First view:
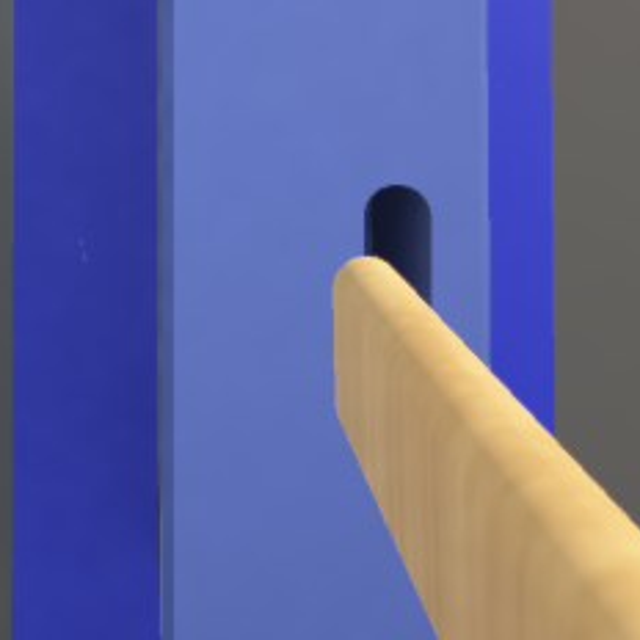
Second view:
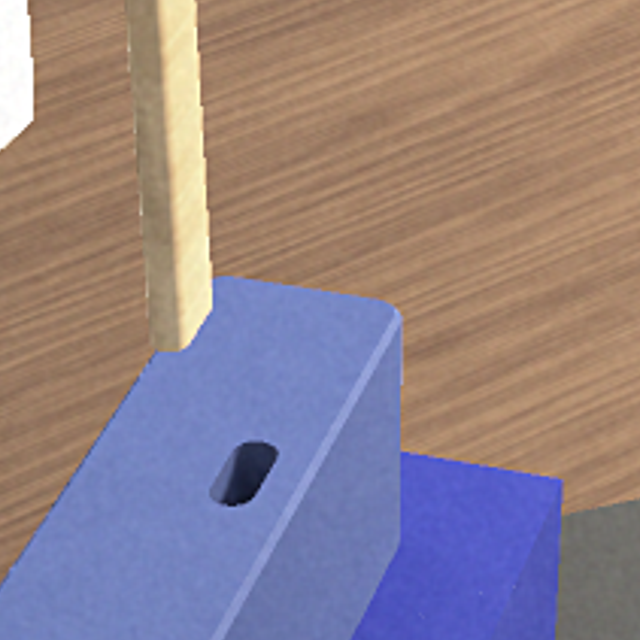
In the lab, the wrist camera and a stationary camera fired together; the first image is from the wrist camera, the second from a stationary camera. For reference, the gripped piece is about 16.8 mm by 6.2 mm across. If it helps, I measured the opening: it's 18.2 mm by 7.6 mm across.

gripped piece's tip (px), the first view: (368, 347)
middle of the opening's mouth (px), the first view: (397, 263)
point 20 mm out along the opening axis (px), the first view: (442, 304)
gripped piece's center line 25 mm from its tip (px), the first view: (428, 442)
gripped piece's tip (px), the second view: (181, 323)
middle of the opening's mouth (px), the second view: (243, 473)
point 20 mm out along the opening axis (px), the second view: (240, 369)
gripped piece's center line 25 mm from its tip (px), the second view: (172, 182)
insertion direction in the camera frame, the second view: [0.07, 0.78, 0.63]
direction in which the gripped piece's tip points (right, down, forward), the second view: [0.09, 0.78, 0.62]
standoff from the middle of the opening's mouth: 28 mm
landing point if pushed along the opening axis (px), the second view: (188, 471)
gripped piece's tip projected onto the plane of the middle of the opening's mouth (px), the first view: (321, 280)
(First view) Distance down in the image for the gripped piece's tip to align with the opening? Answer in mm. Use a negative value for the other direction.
-2
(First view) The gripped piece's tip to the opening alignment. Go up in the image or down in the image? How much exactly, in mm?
up, 2 mm
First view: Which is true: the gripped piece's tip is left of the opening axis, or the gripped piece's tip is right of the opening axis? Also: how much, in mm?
left, 9 mm
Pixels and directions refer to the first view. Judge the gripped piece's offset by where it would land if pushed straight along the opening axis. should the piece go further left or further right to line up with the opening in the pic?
further right
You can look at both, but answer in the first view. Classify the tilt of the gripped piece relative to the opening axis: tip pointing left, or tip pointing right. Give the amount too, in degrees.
right, 1 deg
